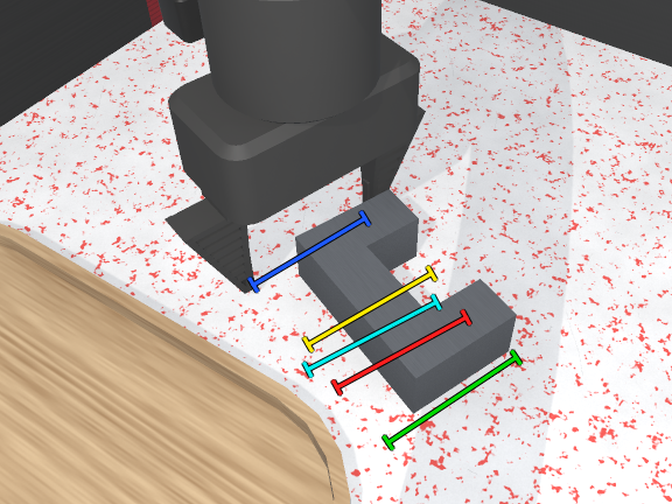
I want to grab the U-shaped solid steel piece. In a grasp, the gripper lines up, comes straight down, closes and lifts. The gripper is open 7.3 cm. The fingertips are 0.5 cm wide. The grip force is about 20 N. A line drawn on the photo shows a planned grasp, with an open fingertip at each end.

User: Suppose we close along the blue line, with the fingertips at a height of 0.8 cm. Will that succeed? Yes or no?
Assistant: No
